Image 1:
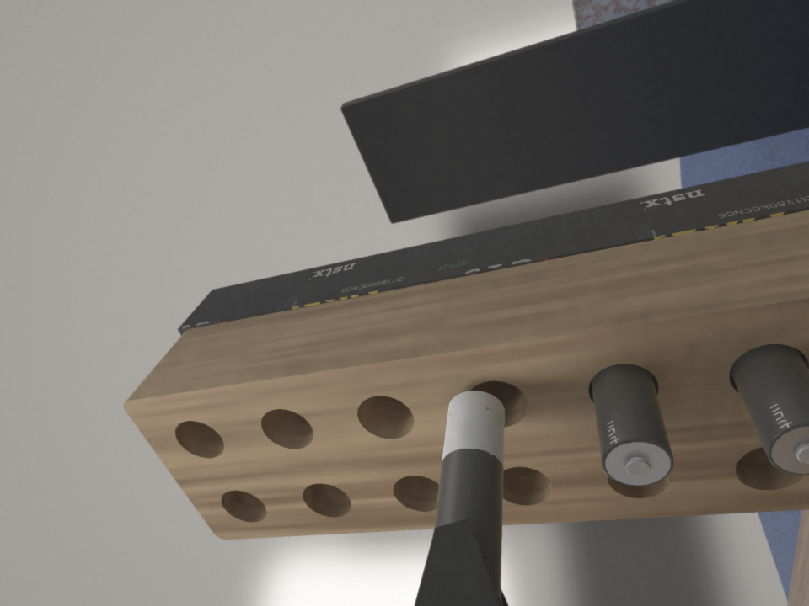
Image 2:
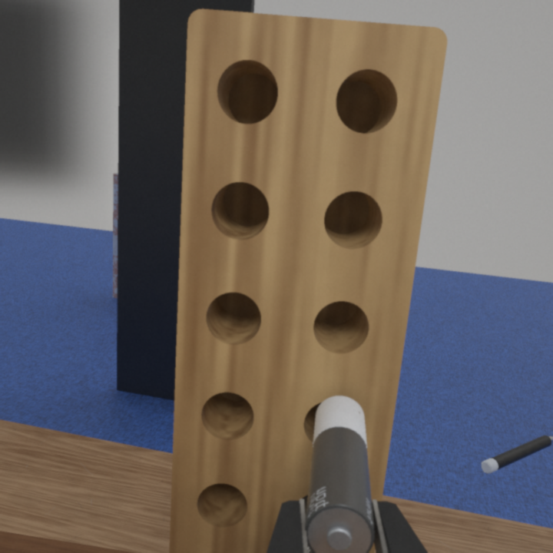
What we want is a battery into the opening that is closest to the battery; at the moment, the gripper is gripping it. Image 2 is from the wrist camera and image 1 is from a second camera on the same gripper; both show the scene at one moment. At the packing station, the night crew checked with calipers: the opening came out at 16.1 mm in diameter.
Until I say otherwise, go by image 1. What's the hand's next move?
Tilt the battery's rear end 5.0° towards the camera, pivoting on its tip. Move the battery 5.0 mm right and 0.7 mm away from the camera. Then slide it straight in.
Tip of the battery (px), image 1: (476, 409)
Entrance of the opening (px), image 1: (496, 404)
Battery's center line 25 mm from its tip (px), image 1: (470, 493)
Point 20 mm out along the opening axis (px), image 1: (492, 463)
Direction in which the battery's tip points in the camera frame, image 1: [0.15, -0.61, 0.78]
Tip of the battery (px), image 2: (339, 417)
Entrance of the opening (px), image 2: (330, 425)
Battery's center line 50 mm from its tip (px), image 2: (339, 536)
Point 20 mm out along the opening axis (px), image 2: (335, 463)
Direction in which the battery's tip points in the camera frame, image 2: [0.12, -0.23, 0.97]
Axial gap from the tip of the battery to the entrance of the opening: 3.3 mm
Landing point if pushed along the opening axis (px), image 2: (338, 412)
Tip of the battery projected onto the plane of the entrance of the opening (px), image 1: (477, 400)
